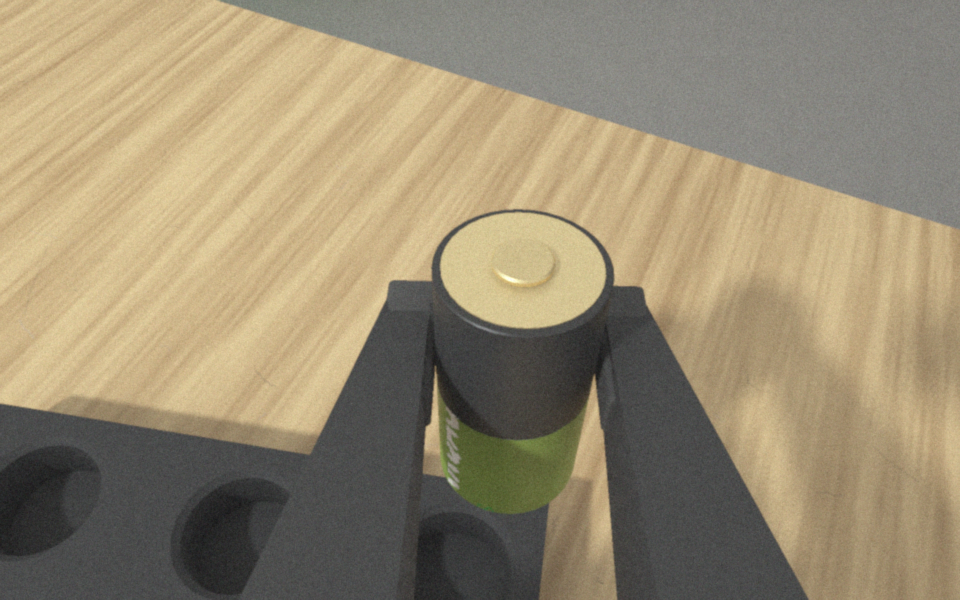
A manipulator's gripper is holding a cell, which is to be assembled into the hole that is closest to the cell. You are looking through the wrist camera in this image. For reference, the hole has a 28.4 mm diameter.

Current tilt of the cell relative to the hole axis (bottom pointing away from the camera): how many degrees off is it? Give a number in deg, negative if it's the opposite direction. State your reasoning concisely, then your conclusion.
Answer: If it were straight, the cell would be seen about 25° from end-on
It's seen about 31° from end-on
Its tail end leans 31 - 25 = 6° away from the camera, so its bottom points toward the camera
Answer: -6
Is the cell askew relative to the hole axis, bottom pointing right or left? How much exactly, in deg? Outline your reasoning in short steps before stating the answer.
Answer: Bottom at (507, 452)
50 mm back along its center line: (522, 265)
If it were straight, that would be at (528, 293)
The difference has a component of 6.7 px left
At about 7.18 px/mm, that's 6.7 / 7.18 = 0.9 mm
Its tail end leans asin(0.9 / 50) = 1° that way, so its bottom points right
Answer: 1 degree right
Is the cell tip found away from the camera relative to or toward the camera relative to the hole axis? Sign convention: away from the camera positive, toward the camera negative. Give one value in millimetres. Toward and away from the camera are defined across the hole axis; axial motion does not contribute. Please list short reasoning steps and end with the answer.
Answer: Bottom at (507, 452), hole at (451, 568)
Gap along the axis ≈ 43.6 mm
Pushed straight in, it lands at (496, 530)
Its miss has a component of 41.4 px away from the camera
Scale that way ≈ 4.23 px/mm
Offset = 41.4 / 4.23 = 9.8 mm
Answer: +9.8
